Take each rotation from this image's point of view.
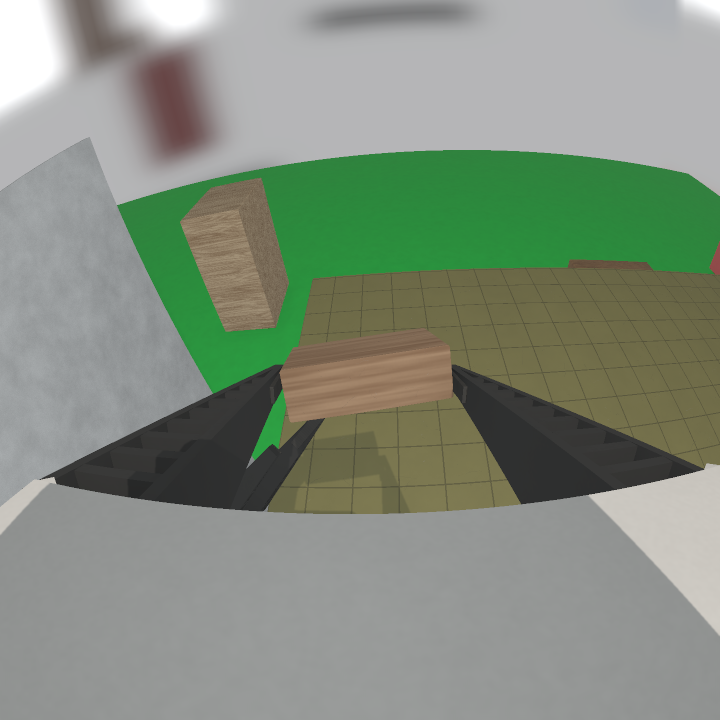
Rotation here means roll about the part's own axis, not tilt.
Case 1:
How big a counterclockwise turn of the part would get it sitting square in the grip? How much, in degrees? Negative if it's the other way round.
-8
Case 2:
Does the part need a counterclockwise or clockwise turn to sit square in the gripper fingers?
clockwise
